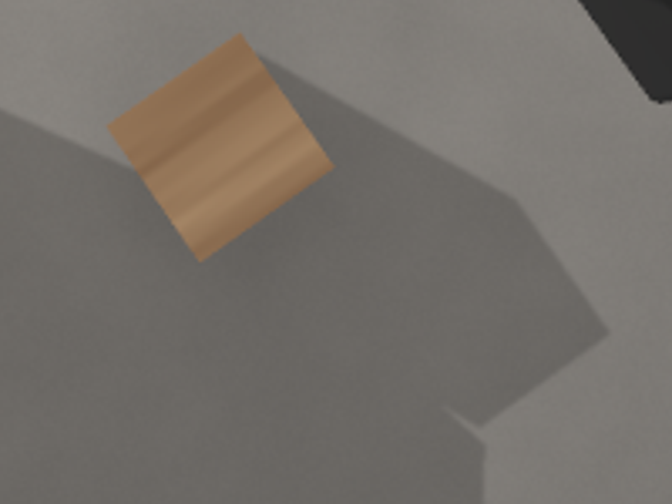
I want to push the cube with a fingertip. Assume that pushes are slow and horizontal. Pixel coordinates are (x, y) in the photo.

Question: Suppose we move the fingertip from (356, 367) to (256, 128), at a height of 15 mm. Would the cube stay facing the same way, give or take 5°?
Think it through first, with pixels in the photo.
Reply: In the photo, it goes mostly up.
The center of mass is at (219, 148).
The push's line passes right of the center of mass.
Pushing up, right of the center of mass, turns it counterclockwise.
Answer: No
